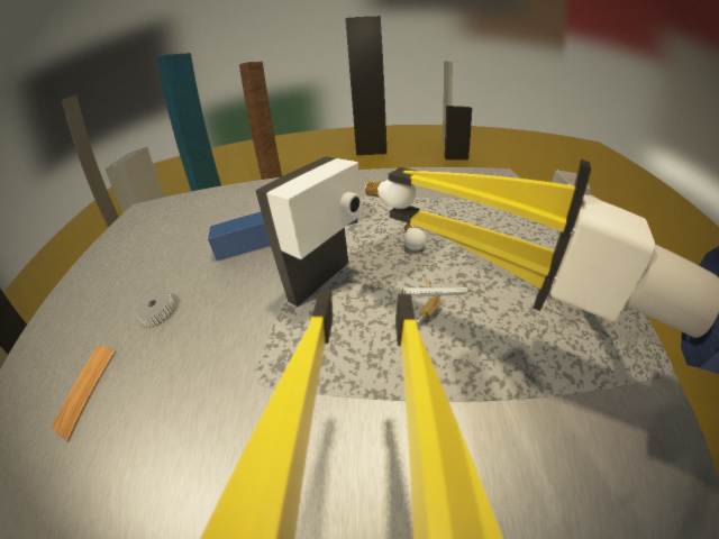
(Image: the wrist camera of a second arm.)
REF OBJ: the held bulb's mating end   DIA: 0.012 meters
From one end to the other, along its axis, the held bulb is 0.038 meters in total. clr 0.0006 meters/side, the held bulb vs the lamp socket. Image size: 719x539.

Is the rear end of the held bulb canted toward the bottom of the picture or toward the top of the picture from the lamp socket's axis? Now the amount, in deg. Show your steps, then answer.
Leading end at [368, 188]
30 mm back along its center line: [404, 193]
If it were straight, that would be at [402, 196]
The difference has a component of 3.9 px toward the top of the picture
At about 1.37 px/mm, that's 3.9 / 1.37 = 2.8 mm
Its rear end leans asin(2.8 / 30) = 5° that way, so its leading end points toward the bottom of the picture
So: up, 5°
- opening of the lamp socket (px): [354, 204]
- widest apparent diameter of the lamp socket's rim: 16 px
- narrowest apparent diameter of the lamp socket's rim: 9 px
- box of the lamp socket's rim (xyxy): [349, 196, 359, 212]
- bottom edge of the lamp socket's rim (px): [352, 212]
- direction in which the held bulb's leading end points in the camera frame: [-0.87, -0.24, 0.43]
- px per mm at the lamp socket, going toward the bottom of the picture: 1.2
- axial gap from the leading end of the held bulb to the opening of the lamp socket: 10.0 mm
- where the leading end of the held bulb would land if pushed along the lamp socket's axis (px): [357, 185]
